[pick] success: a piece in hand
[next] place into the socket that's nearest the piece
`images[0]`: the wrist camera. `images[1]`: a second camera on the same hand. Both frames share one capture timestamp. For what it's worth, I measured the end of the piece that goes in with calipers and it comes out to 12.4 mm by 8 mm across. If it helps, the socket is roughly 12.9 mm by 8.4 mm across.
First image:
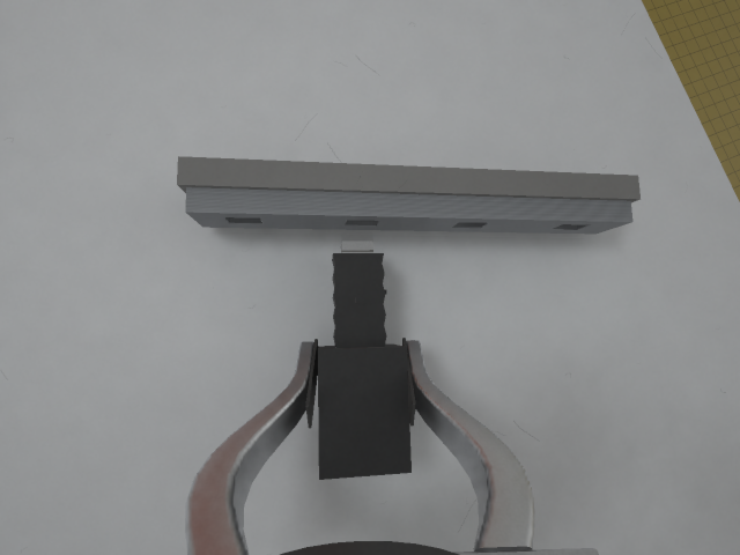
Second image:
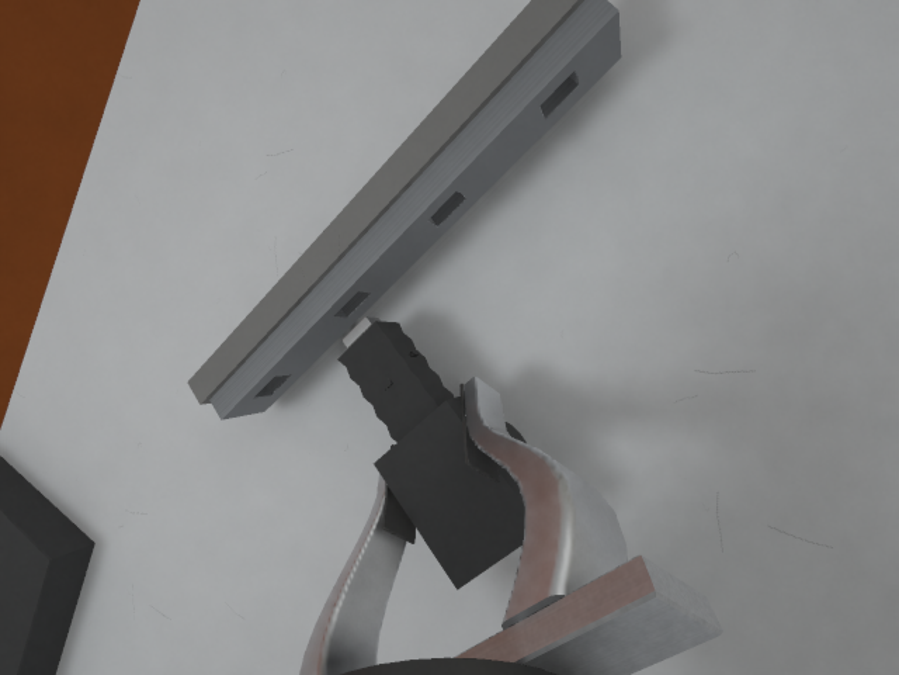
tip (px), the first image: (356, 243)
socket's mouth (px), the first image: (361, 223)
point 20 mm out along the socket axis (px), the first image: (362, 271)
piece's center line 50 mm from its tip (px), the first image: (359, 369)
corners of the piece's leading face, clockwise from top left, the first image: (342, 241), (372, 241), (369, 245), (341, 245)
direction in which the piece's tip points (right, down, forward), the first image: [-0.03, -0.99, 0.13]
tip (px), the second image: (360, 328)
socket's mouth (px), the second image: (352, 305)
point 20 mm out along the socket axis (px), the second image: (384, 349)
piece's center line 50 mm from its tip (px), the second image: (446, 447)
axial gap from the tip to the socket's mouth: 8.6 mm
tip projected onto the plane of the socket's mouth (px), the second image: (346, 309)
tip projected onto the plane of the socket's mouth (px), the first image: (356, 222)

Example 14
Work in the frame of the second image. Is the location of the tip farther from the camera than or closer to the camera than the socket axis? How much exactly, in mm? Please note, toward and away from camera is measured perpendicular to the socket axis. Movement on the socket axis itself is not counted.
farther, 0.3 mm

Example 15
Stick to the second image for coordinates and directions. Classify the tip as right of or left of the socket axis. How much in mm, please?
left, 2.5 mm

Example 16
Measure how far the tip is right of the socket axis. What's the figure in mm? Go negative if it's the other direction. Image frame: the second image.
-2.5

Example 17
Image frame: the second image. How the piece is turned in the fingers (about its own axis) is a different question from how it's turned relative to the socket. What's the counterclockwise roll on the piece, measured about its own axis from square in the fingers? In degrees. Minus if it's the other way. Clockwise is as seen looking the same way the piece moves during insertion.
-5

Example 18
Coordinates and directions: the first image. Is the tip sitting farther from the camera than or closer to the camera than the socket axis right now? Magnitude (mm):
closer, 1.0 mm
